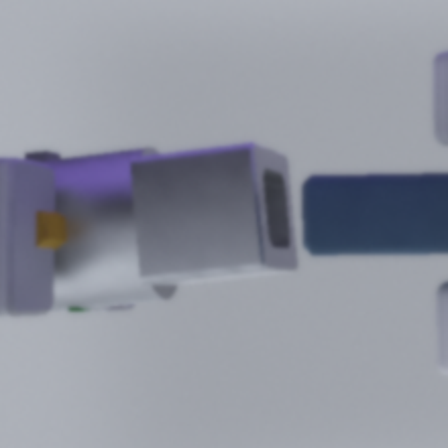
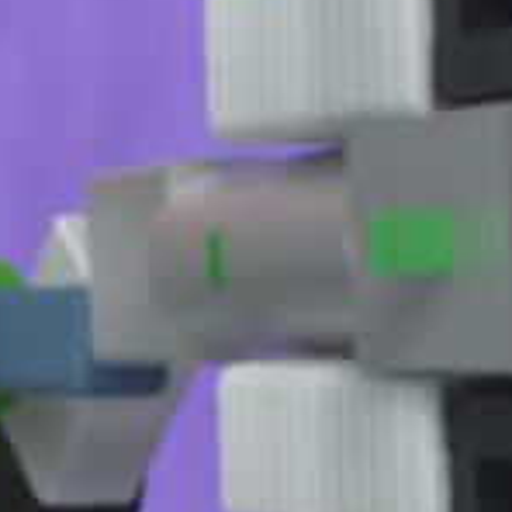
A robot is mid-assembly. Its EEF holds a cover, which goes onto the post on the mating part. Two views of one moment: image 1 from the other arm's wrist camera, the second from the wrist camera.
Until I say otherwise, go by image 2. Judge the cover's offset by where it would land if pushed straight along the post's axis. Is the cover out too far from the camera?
Yes
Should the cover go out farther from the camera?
No
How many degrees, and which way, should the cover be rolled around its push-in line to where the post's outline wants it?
3° clockwise.
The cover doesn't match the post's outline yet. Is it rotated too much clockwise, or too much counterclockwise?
It's rotated too much counterclockwise.
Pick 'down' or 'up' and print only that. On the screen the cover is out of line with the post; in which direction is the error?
up
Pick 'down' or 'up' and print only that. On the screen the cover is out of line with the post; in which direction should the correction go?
down
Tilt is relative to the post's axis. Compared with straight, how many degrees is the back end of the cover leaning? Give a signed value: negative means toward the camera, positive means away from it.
-6°
